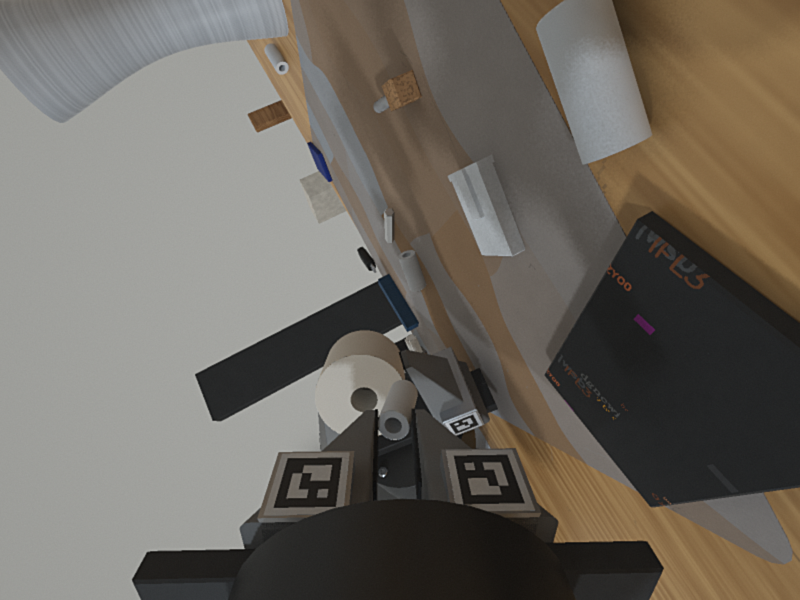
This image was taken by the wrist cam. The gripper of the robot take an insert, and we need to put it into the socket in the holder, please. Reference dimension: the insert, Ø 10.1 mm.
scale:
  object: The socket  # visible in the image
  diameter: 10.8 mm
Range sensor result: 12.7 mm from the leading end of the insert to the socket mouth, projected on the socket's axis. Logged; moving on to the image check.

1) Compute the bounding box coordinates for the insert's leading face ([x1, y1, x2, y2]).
[389, 379, 417, 405]
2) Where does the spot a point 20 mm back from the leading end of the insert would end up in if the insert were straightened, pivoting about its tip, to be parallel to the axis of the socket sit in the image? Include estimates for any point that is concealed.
(406, 422)
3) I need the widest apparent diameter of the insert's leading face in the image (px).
28 px
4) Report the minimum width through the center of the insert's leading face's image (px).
25 px
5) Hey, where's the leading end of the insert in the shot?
(403, 392)
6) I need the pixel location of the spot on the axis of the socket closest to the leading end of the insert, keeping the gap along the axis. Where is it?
(362, 416)
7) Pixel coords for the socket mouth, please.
(364, 399)
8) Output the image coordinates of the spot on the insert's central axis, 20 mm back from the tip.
(394, 421)
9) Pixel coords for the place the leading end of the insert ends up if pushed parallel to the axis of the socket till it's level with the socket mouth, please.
(402, 378)
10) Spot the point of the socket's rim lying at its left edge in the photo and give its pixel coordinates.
(350, 399)
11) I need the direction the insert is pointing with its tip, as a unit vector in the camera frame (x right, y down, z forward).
[0.17, -0.22, 0.96]
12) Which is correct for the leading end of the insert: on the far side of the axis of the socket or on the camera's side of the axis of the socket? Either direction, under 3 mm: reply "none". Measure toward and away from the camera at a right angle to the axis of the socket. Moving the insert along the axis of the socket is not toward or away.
Camera's side
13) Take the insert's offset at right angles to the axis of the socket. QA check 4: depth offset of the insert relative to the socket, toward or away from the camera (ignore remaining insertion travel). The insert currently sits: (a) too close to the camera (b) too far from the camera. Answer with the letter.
a
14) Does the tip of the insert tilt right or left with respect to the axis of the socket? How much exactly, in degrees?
Right, 11°
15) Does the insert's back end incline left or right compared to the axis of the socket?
Left
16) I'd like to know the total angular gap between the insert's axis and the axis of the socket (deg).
11°
